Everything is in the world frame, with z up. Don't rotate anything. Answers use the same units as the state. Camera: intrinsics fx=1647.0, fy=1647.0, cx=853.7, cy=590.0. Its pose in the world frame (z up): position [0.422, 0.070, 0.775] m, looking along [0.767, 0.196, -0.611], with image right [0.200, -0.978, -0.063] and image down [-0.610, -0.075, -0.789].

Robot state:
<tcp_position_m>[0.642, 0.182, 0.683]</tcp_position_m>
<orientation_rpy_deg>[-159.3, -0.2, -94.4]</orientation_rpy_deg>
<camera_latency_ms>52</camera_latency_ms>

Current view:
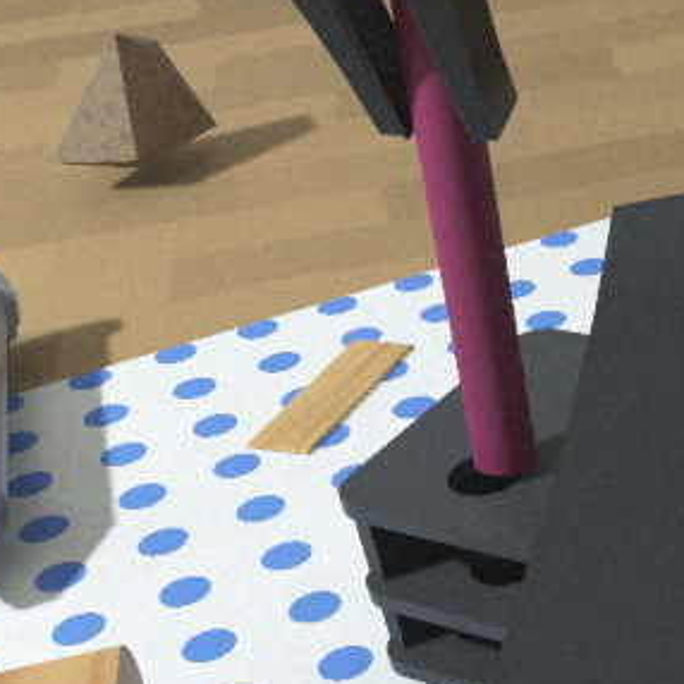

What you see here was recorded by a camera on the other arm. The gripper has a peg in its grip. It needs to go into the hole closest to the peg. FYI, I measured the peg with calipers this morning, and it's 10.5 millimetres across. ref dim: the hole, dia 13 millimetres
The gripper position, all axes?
[0.642, 0.182, 0.683]
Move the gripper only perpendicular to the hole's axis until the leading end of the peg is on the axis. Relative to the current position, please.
[-0.002, 0.003, 0.000]
